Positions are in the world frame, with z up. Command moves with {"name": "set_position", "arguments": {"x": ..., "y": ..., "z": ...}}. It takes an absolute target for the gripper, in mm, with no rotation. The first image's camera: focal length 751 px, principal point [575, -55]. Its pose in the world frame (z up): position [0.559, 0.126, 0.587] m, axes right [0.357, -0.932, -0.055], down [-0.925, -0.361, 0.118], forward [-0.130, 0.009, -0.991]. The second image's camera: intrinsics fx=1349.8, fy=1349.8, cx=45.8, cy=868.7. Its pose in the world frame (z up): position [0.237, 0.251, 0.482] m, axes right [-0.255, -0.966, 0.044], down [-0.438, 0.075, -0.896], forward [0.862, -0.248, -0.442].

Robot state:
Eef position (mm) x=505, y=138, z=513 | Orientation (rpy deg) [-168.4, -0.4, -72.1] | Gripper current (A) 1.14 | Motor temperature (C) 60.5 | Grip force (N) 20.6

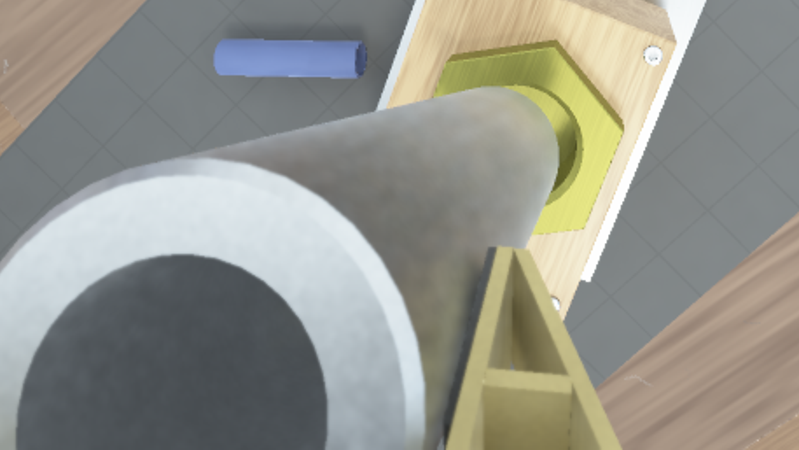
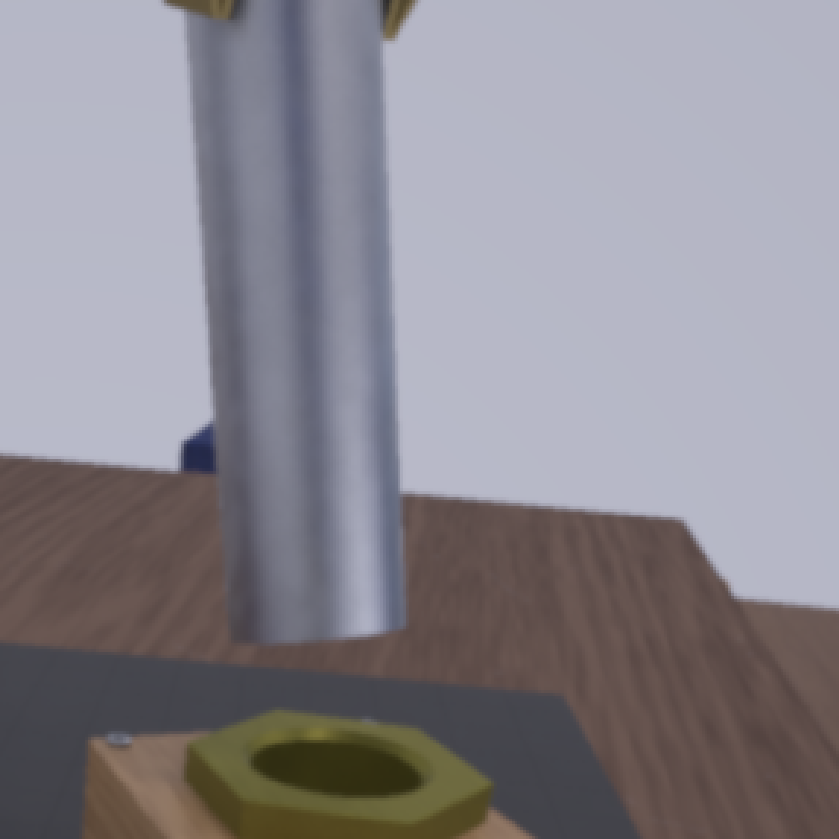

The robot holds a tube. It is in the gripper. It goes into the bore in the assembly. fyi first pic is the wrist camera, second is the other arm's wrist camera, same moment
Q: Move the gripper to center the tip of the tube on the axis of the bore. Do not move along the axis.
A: {"name": "set_position", "arguments": {"x": 499, "y": 133, "z": 513}}
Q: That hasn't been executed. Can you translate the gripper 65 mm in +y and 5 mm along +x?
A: {"name": "set_position", "arguments": {"x": 510, "y": 203, "z": 513}}
